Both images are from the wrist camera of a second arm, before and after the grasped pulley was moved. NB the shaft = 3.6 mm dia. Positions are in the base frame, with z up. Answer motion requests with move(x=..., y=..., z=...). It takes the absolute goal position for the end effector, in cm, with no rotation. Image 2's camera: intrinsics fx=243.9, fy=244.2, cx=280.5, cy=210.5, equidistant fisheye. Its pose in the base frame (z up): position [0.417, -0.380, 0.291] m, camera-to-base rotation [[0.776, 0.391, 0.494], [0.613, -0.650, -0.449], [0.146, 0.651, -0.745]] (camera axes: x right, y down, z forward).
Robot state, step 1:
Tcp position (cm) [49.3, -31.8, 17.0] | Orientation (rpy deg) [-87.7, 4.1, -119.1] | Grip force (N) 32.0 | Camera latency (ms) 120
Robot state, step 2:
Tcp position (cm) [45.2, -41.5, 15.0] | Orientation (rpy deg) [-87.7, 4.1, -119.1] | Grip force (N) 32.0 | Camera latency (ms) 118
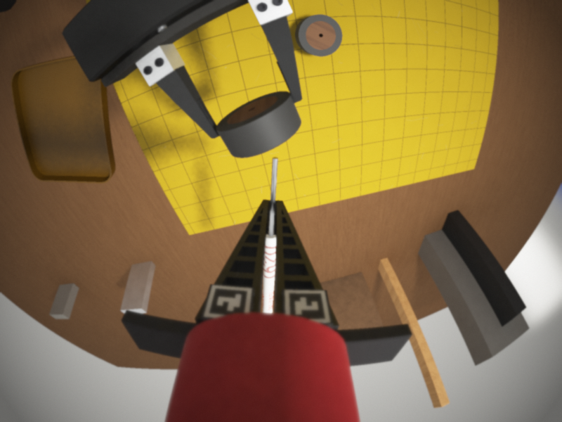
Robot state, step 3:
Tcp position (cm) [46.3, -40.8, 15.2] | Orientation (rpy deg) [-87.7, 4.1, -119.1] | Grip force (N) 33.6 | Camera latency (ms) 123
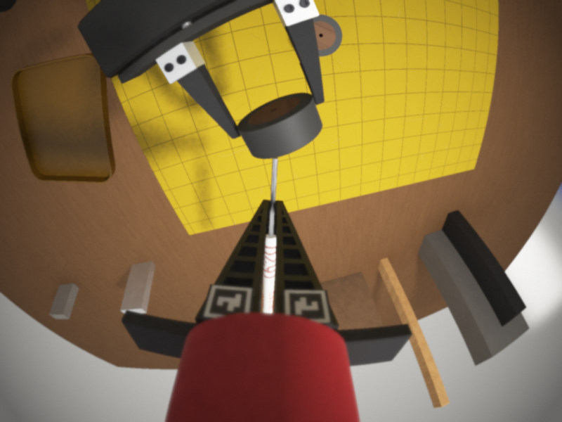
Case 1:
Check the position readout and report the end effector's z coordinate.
15.2

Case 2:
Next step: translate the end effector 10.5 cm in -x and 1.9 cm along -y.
move(x=35.8, y=-42.7, z=15.2)

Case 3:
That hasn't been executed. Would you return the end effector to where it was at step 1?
move(x=49.3, y=-31.8, z=17.0)
